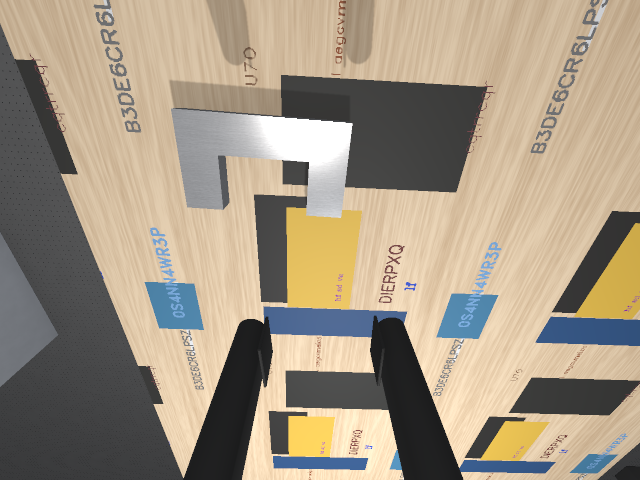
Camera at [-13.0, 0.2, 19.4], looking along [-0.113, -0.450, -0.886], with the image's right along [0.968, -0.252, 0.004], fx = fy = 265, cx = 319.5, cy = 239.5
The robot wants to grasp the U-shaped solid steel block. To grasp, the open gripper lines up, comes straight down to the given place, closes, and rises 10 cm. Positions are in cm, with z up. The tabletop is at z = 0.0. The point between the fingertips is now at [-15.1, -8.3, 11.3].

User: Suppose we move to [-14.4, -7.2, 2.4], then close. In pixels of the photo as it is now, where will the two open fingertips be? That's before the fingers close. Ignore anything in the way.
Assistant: [295, 222] and [356, 221]

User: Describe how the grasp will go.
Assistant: The fingers miss it, and close on air.

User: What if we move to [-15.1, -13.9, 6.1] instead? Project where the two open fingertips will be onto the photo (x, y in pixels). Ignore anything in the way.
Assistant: [309, 332] and [371, 332]

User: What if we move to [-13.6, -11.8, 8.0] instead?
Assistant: [324, 327] and [398, 326]

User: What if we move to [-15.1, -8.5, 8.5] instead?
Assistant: [280, 294] and [362, 294]

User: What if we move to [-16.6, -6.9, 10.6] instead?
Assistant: [229, 306] and [330, 305]
